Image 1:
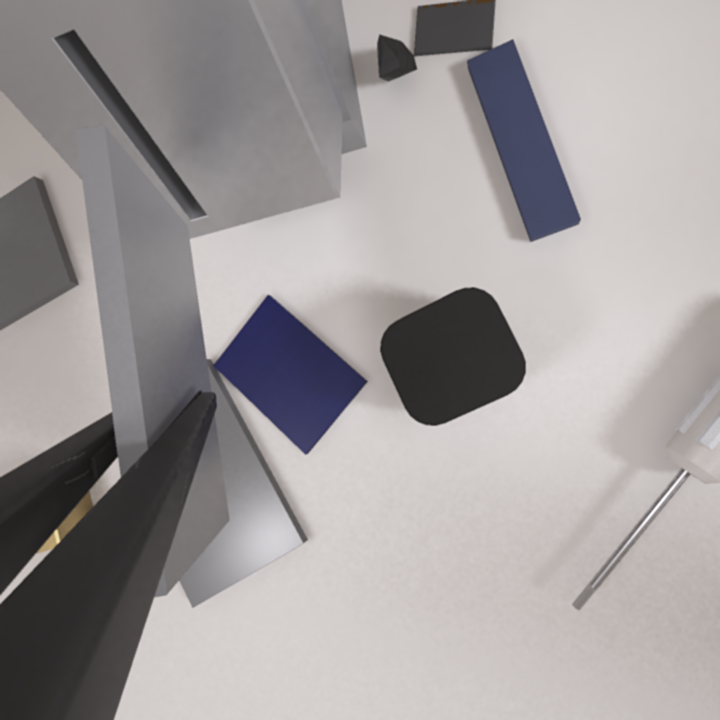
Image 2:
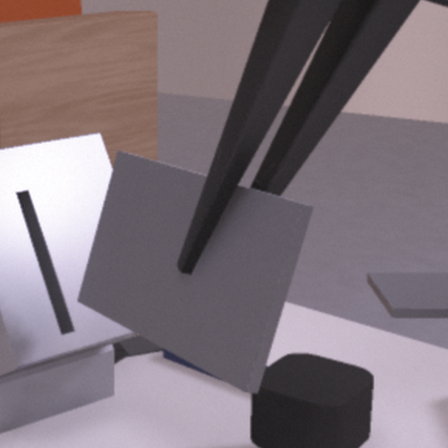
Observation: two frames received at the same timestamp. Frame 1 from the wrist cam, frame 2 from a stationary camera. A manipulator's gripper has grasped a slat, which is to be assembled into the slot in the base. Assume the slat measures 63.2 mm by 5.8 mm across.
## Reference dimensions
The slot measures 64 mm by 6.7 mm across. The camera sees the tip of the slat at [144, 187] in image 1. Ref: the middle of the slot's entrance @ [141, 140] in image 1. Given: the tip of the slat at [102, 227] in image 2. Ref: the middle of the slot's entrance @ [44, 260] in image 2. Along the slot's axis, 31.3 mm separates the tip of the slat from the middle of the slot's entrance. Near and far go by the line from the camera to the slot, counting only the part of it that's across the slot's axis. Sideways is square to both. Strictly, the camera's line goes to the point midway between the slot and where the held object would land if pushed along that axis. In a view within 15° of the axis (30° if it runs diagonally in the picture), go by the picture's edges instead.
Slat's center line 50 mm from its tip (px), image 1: [170, 375]
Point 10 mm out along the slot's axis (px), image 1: [133, 160]
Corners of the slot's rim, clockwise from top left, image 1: [53, 38], [73, 29], [207, 215], [190, 220]
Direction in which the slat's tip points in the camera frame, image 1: [-0.16, -0.99, 0.06]
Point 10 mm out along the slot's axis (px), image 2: [56, 254]
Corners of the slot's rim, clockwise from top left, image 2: [15, 192], [28, 189], [74, 331], [61, 334]
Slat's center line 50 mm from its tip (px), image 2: [185, 261]
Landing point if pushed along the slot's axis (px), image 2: [65, 248]
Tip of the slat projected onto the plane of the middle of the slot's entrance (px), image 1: [168, 120]
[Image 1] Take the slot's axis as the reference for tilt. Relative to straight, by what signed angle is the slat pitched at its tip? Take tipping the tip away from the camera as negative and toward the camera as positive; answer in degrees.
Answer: +22°
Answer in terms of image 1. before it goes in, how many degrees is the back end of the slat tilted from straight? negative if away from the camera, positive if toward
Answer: -22°
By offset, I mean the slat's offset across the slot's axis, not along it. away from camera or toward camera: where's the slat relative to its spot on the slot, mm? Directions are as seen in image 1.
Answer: toward camera, 11.0 mm
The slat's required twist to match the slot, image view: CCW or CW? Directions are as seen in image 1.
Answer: CCW
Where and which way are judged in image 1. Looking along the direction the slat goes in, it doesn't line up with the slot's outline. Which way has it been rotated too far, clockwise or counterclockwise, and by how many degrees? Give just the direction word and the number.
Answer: clockwise 19
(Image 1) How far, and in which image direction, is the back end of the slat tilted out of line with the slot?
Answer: 24° to the right
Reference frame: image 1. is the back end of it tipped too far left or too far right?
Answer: right
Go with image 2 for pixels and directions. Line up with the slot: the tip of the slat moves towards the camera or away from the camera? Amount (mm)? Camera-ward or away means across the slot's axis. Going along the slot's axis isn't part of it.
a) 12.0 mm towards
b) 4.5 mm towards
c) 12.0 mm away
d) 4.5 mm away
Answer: a
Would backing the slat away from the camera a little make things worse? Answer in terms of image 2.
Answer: Yes
